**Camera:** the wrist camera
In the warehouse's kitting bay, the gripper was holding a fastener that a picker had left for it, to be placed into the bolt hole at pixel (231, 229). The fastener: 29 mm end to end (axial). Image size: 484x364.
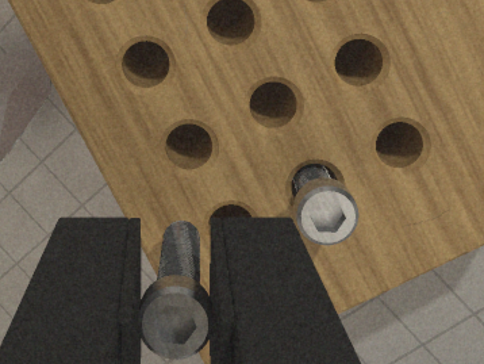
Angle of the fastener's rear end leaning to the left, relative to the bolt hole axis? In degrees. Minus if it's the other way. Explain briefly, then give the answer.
Leading end at (181, 237)
20 mm back along its center line: (177, 292)
If it were straight, that would be at (181, 303)
The difference has a component of 3.4 px to the left
At about 8.99 px/mm, that's 3.4 / 8.99 = 0.4 mm
Its rear end leans asin(0.4 / 20) = 1° that way, so its leading end points to the right
Final answer: +1

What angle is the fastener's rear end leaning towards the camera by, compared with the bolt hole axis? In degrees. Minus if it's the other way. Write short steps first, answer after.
If it were straight, the fastener would be seen about 21° from end-on
It's seen about 17° from end-on
Its rear end leans 21 - 17 = 4° nearer to the camera, so its leading end points further from the camera
Final answer: +4

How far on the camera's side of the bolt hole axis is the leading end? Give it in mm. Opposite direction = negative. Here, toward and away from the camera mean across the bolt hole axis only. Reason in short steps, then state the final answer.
Leading end at (181, 237), bolt hole at (231, 229)
Gap along the axis ≈ 5.1 mm
Pushed straight in, it lands at (181, 224)
Its miss has a component of 8.4 px nearer to the camera
Scale that way ≈ 7.0 px/mm
Offset = 8.4 / 7.0 = 1.2 mm
Final answer: +1.2

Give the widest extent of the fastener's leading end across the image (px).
37 px

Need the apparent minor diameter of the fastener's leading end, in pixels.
35 px

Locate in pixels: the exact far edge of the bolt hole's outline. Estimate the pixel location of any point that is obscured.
(233, 251)

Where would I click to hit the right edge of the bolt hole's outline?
(254, 227)

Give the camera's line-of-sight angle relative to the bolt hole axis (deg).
21°

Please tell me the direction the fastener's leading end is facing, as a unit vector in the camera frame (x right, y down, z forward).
[0.03, -0.09, 1.00]

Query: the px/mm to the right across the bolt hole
7.3

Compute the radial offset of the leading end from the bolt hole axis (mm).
6.9 mm
